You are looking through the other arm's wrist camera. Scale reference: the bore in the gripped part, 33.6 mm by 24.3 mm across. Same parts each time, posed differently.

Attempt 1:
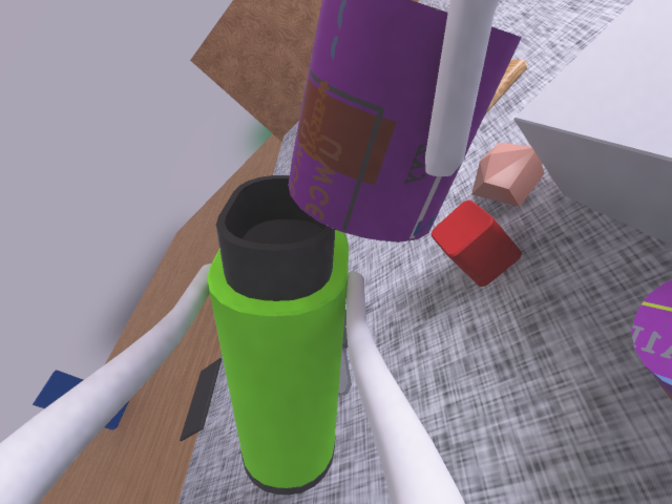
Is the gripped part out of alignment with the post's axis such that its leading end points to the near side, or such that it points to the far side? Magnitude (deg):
1° to the far side
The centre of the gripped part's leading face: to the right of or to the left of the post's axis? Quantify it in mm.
16 mm right
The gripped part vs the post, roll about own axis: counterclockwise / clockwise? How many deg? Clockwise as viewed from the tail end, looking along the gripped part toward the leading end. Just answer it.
5° counterclockwise
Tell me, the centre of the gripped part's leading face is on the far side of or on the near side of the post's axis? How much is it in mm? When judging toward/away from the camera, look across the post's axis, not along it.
3 mm to the near side
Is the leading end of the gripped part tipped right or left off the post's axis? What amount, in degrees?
12° left
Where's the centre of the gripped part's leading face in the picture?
[359, 187]
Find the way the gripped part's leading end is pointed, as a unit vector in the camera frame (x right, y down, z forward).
[-0.25, 0.79, 0.56]

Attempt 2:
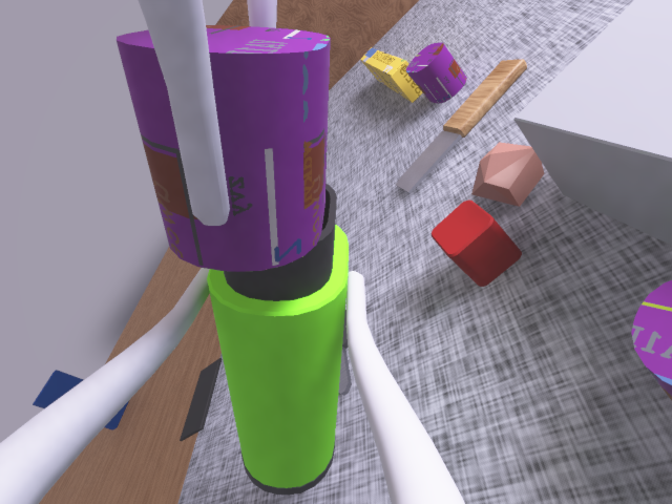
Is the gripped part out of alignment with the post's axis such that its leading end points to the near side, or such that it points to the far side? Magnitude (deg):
0°
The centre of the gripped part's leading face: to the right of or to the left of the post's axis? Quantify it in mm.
6 mm left
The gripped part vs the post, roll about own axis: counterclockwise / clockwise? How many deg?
0°
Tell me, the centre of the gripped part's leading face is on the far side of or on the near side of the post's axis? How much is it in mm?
4 mm to the near side
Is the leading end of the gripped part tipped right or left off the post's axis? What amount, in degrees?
0°
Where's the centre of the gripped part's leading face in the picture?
[254, 215]
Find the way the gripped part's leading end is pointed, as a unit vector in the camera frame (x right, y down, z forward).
[-0.05, 0.82, 0.57]

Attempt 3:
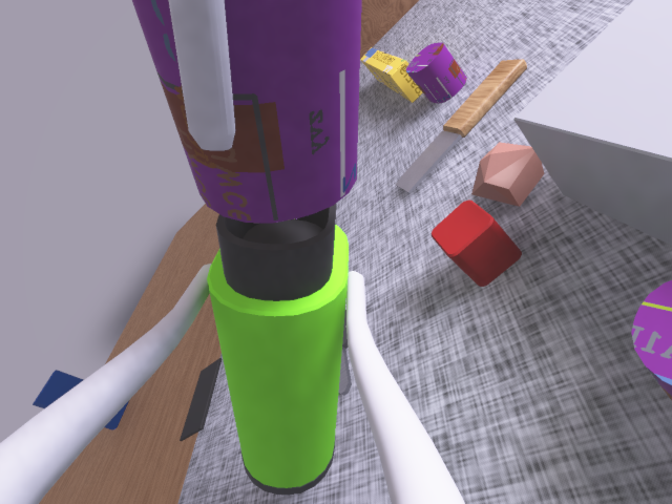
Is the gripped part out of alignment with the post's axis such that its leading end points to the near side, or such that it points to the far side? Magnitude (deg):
10° to the far side
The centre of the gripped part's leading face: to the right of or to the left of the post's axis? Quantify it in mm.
2 mm left
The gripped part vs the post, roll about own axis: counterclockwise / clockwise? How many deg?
26° counterclockwise
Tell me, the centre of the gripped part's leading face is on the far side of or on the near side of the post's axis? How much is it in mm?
3 mm to the near side
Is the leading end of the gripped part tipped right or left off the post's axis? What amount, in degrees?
5° right
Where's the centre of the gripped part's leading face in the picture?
[270, 159]
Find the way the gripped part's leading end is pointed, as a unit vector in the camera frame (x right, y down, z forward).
[0.00, 0.70, 0.71]

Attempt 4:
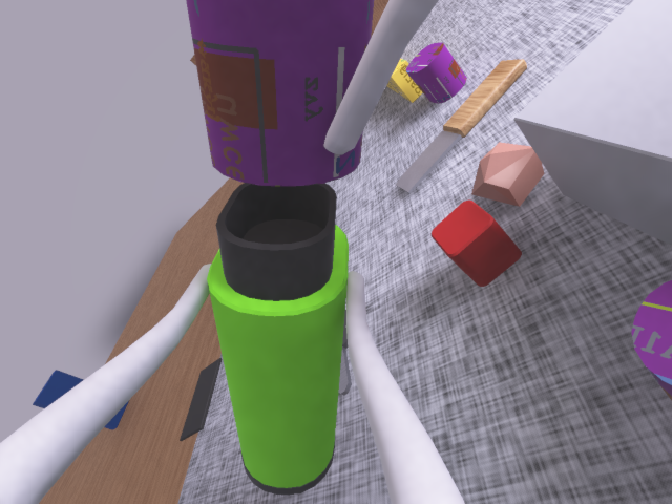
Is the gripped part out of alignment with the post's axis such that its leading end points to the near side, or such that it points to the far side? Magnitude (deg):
0°
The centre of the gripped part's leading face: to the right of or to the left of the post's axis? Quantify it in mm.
1 mm right
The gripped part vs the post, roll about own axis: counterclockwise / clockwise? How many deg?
13° counterclockwise
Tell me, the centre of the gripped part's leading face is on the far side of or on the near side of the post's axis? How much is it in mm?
4 mm to the far side
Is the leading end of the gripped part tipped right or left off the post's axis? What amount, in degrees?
0°
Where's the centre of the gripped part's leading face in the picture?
[285, 147]
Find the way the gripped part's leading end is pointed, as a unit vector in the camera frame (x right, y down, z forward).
[-0.05, 0.82, 0.57]

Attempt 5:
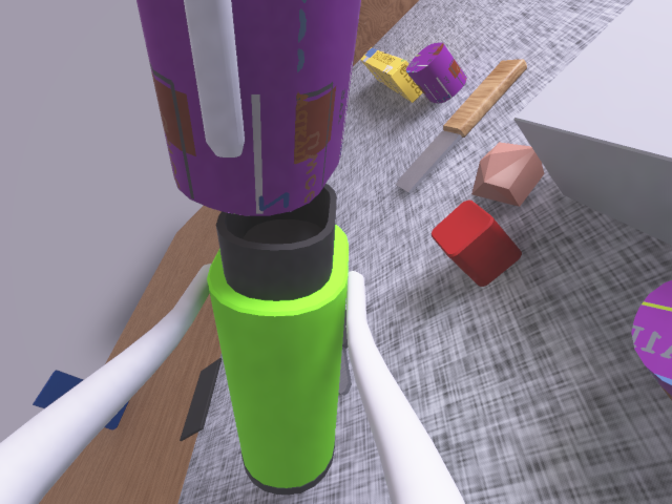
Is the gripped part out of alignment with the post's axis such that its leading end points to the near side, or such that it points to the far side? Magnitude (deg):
8° to the far side
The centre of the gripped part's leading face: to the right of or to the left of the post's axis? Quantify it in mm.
3 mm left
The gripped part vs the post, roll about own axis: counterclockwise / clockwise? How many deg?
15° clockwise
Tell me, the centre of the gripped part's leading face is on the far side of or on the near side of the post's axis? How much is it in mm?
3 mm to the far side
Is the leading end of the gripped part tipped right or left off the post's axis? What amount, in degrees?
3° left
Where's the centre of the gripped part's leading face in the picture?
[264, 161]
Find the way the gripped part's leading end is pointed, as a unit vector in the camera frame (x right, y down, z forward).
[-0.12, 0.74, 0.66]

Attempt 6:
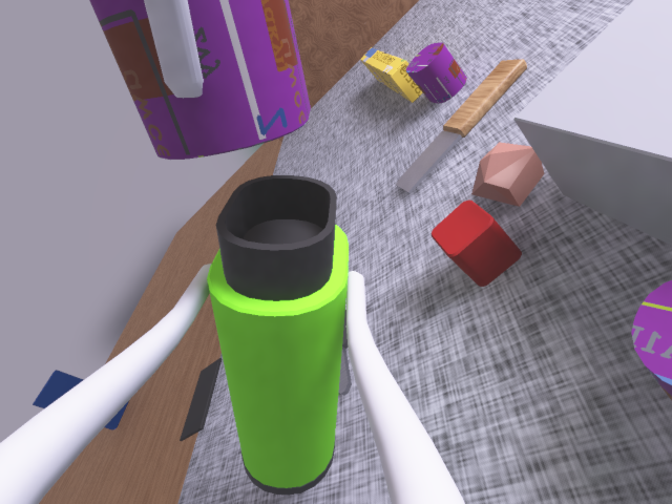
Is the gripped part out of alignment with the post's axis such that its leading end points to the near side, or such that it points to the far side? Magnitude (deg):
7° to the near side
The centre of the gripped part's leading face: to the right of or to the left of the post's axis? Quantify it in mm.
7 mm left
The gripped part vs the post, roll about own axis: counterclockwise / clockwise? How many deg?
4° counterclockwise
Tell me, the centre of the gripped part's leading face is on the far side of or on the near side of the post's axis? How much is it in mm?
5 mm to the far side
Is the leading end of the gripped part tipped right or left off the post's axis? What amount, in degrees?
12° right
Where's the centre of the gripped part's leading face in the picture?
[240, 128]
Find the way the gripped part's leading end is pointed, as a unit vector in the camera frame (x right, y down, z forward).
[0.17, 0.85, 0.50]

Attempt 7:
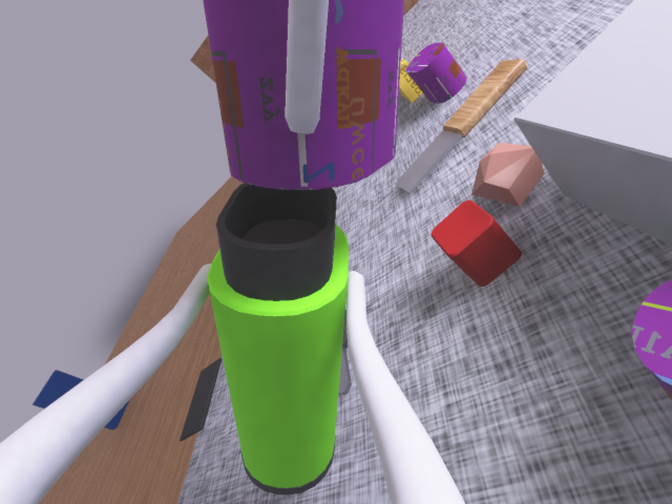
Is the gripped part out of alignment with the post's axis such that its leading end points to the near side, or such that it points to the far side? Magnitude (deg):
7° to the near side
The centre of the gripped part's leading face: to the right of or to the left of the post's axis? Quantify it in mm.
8 mm right
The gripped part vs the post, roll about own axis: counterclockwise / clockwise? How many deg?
25° clockwise
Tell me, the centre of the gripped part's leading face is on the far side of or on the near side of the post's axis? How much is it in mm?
2 mm to the far side
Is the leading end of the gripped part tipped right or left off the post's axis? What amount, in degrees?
3° right
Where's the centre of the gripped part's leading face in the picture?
[317, 160]
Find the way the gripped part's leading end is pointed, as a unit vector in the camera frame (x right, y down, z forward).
[0.01, 0.88, 0.47]

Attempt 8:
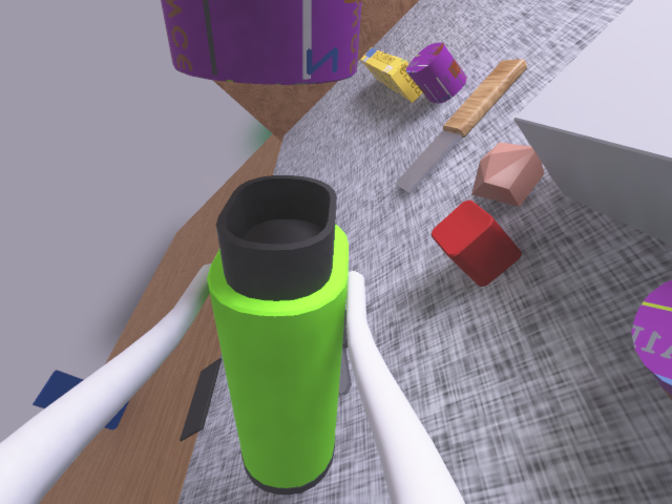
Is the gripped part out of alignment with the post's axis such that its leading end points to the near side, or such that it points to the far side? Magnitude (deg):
0°
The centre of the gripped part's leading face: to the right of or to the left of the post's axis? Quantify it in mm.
0 mm
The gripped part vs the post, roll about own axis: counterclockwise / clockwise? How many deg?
0°
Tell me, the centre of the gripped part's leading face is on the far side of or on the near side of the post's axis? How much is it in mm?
0 mm
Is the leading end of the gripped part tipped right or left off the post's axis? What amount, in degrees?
0°
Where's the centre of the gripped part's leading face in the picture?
[274, 62]
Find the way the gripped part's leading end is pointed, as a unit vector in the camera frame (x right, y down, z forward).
[-0.05, 0.82, 0.57]
